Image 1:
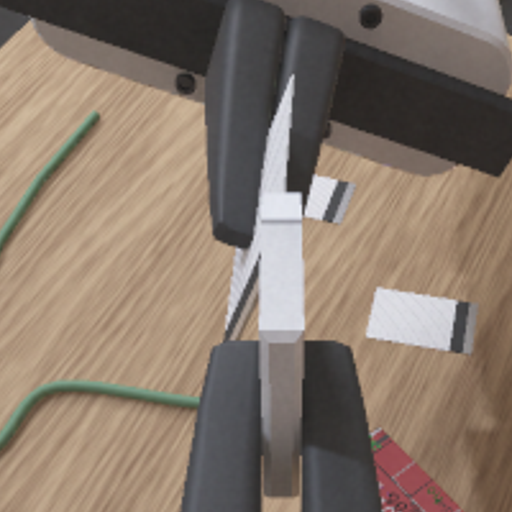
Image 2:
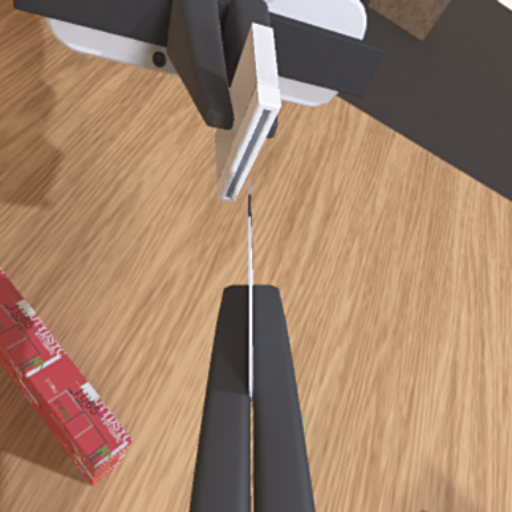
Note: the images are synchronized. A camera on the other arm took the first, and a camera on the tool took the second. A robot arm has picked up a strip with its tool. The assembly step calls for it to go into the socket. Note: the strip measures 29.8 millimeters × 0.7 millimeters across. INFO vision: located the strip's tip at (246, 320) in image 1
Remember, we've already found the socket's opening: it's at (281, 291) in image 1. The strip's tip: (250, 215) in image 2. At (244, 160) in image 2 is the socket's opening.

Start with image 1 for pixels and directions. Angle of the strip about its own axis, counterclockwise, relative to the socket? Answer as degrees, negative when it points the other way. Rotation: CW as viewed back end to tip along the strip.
20
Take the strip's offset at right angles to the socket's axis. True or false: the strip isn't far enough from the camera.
False
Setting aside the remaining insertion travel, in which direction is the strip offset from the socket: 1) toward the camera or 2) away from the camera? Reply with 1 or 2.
2
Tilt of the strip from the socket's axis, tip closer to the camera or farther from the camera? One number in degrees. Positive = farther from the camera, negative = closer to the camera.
-1
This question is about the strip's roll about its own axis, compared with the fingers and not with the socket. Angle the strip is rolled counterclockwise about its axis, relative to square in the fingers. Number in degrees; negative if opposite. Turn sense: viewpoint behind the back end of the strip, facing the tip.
1
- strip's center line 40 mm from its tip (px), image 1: (263, 168)
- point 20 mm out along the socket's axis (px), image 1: (281, 199)
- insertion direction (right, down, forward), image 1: [0.00, 0.80, -0.60]
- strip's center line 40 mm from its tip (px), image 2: (251, 362)
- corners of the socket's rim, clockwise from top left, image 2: (263, 110), (271, 111), (230, 198), (224, 198)
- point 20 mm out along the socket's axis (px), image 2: (249, 232)
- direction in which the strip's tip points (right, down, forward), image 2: [0.00, -0.94, 0.33]
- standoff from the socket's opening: 6.4 mm
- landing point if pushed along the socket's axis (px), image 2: (249, 195)
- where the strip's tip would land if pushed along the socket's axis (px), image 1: (245, 351)
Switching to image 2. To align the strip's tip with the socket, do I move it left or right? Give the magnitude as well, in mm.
left, 0.6 mm
